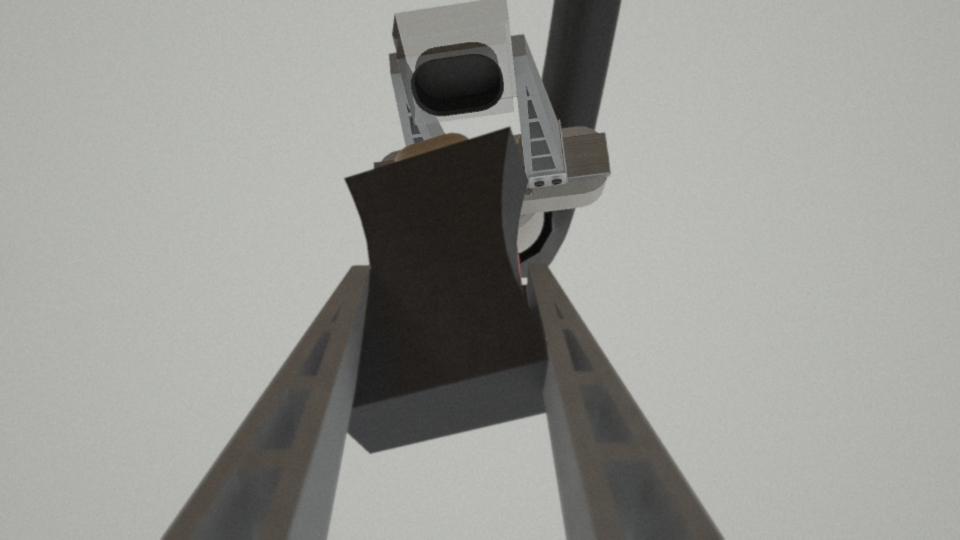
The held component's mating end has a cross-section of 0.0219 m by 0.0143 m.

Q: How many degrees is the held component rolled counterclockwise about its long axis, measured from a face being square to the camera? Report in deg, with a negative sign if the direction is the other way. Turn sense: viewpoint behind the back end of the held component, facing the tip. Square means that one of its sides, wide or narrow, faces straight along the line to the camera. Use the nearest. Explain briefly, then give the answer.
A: Across its tip, its midline runs from [399, 170] to [473, 147]
Square to the camera, that would run from [396, 161] to [475, 156]
So it's rolled about 16° counterclockwise
=> +16
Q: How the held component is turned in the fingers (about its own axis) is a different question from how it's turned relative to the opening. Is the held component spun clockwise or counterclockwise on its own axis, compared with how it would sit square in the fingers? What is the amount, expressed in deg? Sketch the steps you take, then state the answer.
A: Across its tip, its midline runs from [399, 170] to [473, 147]
Square in the fingers, that would run from [396, 160] to [475, 157]
So it's rolled about 18° counterclockwise
=> 18° counterclockwise
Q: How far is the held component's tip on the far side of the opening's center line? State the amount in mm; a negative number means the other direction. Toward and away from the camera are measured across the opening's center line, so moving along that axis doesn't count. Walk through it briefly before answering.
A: Tip at [436, 158], opening at [457, 86]
Gap along the axis ≈ 29.6 mm
Pushed straight in, it lands at [437, 94]
Its miss has a component of 8.4 px farther from the camera
Scale that way ≈ 2.97 px/mm
Offset = 8.4 / 2.97 = 2.8 mm
=> +2.8
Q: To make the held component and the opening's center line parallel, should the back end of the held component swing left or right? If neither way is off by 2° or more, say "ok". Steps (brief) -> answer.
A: Tip at [436, 158]
50 mm back along its center line: [448, 308]
If it were straight, that would be at [432, 310]
The difference has a component of 16.0 px right
At about 4.73 px/mm, that's 16.0 / 4.73 = 3.4 mm
Its back end leans asin(3.4 / 50) = 4° that way, so its tip points left
=> Left
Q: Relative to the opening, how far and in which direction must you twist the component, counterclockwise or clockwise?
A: Twist it 9° clockwise.
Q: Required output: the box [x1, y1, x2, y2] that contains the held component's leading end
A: [396, 132, 475, 183]
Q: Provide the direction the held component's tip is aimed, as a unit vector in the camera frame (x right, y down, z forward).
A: [-0.10, -0.75, 0.65]
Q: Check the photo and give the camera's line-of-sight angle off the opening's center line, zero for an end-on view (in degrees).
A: 33
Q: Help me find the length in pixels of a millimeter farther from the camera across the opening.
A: 3.0
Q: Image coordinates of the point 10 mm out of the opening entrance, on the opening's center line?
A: [457, 106]
